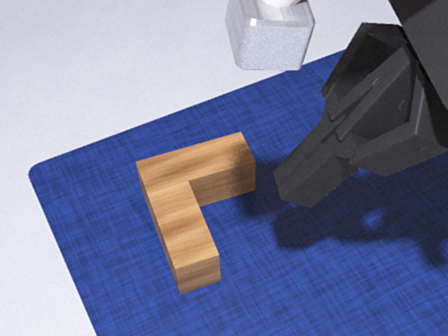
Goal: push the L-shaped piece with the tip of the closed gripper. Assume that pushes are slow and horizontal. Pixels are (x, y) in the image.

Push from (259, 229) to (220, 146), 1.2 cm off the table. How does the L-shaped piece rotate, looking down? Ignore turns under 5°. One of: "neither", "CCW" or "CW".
CCW
